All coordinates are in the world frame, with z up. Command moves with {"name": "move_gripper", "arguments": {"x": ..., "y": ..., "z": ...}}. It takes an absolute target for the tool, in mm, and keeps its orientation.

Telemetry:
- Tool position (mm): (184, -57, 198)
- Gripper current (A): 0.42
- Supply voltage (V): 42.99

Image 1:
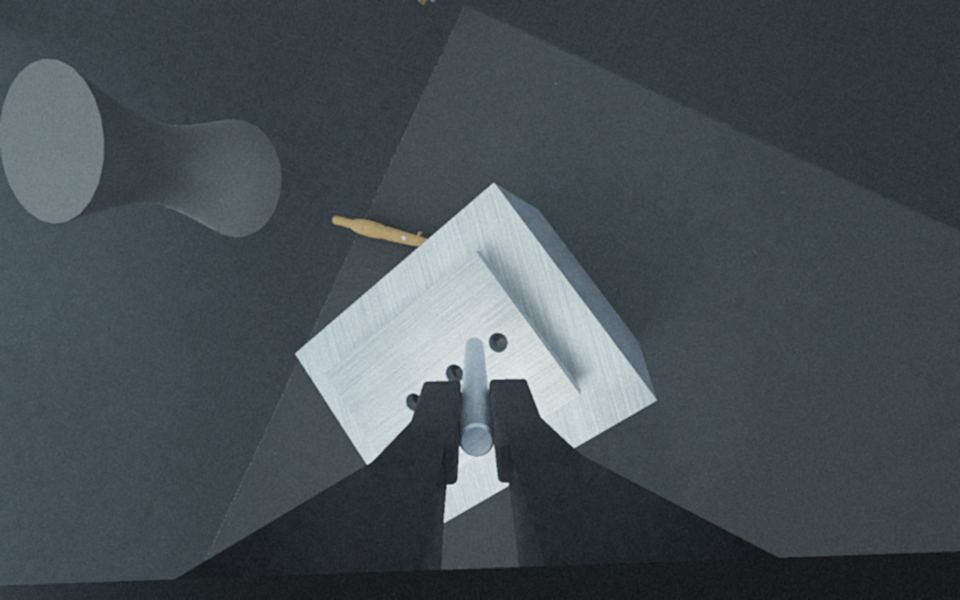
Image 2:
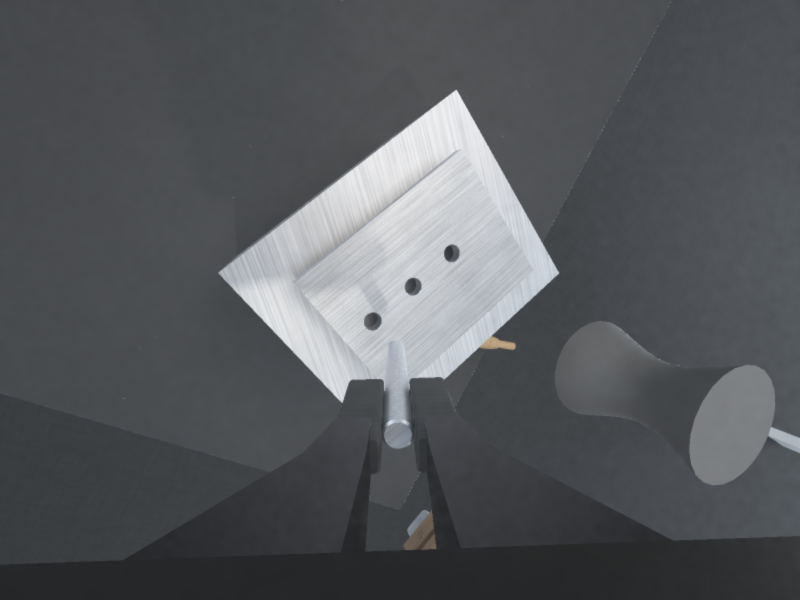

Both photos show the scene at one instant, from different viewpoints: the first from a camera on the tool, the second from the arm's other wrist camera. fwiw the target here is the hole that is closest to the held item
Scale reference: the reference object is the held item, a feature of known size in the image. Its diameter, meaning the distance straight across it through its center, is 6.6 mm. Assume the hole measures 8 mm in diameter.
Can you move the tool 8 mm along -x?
{"name": "move_gripper", "arguments": {"x": 176, "y": -57, "z": 198}}
